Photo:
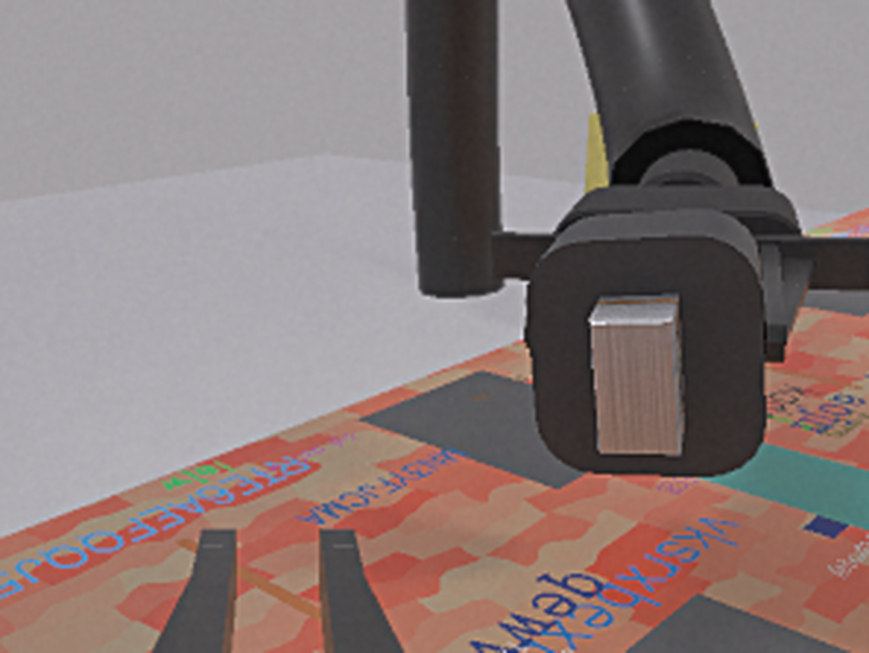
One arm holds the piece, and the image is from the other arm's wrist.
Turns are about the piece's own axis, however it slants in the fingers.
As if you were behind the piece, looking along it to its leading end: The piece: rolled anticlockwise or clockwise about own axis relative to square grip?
clockwise

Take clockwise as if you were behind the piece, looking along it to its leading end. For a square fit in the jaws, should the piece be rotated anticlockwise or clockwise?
anticlockwise

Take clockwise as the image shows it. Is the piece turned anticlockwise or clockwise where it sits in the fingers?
anticlockwise

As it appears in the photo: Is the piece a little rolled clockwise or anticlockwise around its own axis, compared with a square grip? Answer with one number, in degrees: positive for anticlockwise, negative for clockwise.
5
